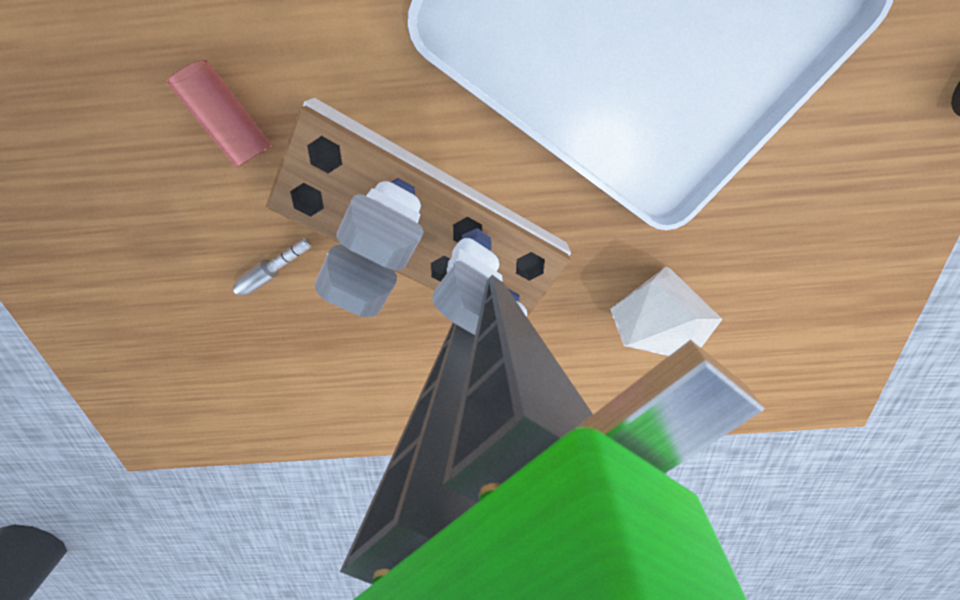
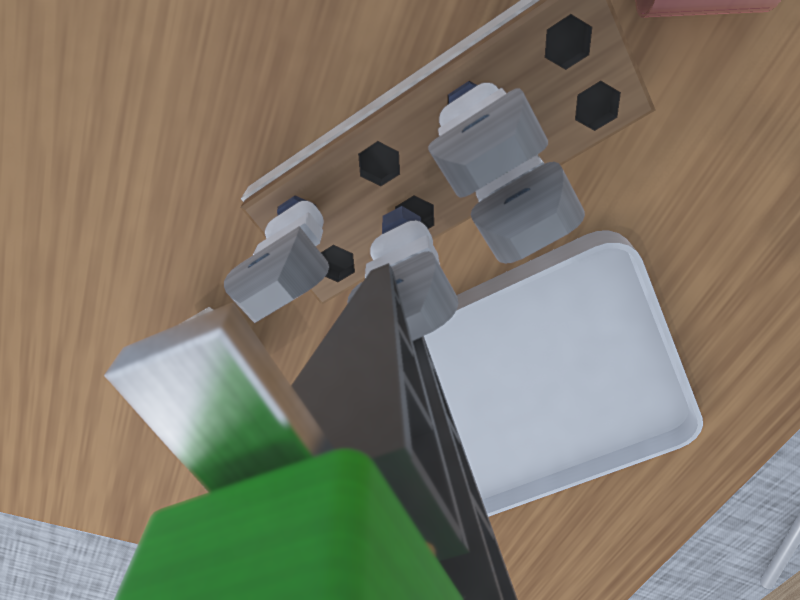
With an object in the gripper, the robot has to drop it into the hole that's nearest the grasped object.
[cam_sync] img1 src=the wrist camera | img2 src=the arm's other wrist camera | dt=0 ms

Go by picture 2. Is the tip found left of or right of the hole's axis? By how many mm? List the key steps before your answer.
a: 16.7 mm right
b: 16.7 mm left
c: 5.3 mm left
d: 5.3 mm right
Tip at x=401, y=225, hole at x=414, y=216
Gap along the axis ≈ 4.3 mm
Pushed straight in, it lands at x=401, y=221
Its miss has a component of 14.0 px left
Scale that way ≈ 2.64 px/mm
Offset = 14.0 / 2.64 = 5.3 mm
=> c
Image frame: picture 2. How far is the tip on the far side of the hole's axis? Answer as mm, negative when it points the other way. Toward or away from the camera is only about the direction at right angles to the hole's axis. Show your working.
Picture 2: tip at x=401, y=225, hole at x=414, y=216
Picture 1: tip at x=475, y=243, hole at x=467, y=232
Let g be the gap along the axis, d the offset away from picture 2's camera, and s the offset to the right in picture 2
s ≈ -5.3 mm
In picture 2 it looks 3.0 mm out along the axis: 0.38 g + 0.92 d + 0.03 s = 3.0
In picture 1 it looks 4.8 mm out along the axis: 0.37 g - 0.52 d - 0.77 s = 4.8
Solving: g = 4.3 mm, d = 1.7 mm
=> +1.7
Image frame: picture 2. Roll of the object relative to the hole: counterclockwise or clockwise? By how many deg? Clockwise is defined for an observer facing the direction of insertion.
clockwise, 5°
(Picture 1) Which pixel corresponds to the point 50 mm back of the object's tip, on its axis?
x=474, y=294
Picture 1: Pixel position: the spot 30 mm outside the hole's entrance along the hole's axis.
x=466, y=258
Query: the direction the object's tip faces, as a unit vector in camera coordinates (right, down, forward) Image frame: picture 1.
[0.00, -0.51, 0.86]
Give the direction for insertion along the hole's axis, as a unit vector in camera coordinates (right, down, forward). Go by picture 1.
[0.00, -0.51, 0.86]
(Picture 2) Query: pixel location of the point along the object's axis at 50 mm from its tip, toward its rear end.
x=402, y=292
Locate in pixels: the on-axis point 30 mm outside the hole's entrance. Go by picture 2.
x=417, y=251
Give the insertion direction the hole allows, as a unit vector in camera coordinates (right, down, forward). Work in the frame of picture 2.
[0.00, -0.51, 0.86]
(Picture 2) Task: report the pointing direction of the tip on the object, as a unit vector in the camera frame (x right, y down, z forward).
[0.00, -0.51, 0.86]
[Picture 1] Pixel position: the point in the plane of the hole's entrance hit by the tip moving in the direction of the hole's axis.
x=476, y=239
